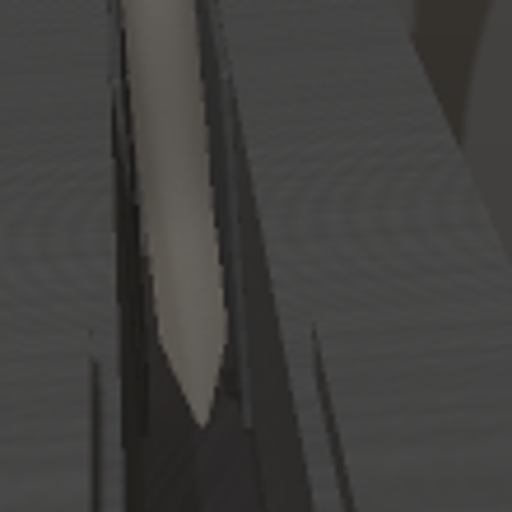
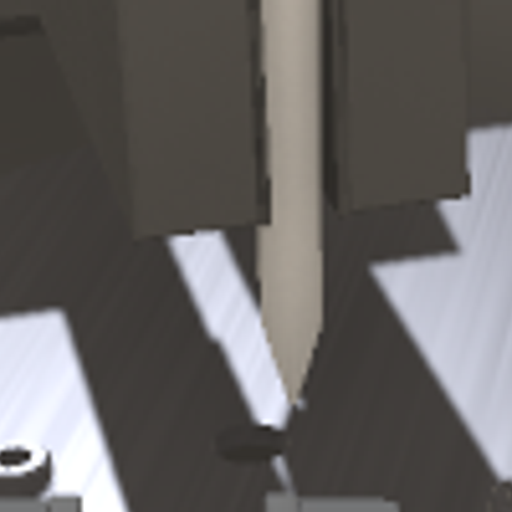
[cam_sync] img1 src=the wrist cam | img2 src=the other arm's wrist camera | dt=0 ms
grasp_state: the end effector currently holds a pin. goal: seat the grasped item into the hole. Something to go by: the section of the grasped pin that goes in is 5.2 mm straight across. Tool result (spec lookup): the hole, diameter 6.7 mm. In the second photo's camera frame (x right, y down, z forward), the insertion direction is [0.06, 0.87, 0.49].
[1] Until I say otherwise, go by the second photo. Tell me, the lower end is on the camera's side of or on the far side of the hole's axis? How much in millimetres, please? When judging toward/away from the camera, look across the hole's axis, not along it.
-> Far side, 6.4 mm

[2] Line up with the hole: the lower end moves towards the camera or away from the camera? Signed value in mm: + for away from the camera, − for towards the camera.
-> -6.4

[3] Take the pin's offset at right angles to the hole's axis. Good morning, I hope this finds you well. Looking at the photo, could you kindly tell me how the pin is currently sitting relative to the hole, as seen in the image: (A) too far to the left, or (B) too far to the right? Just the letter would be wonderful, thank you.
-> B

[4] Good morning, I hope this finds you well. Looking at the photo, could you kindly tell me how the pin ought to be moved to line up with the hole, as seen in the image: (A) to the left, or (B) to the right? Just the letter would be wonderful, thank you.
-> A
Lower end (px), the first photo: [202, 422]
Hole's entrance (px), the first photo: [259, 383]
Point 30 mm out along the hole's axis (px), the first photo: [238, 35]
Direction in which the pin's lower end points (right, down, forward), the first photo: [0.11, 0.94, 0.31]
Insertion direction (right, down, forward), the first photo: [0.08, 0.95, 0.30]
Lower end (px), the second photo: [292, 402]
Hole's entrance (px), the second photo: [250, 443]
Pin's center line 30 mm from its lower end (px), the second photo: [287, 72]
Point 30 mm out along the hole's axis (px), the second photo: [231, 109]
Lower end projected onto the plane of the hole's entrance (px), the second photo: [292, 403]
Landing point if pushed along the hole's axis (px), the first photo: [202, 424]

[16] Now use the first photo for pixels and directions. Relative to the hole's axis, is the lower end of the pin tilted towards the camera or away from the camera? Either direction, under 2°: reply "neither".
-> neither

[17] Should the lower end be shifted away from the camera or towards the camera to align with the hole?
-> Away
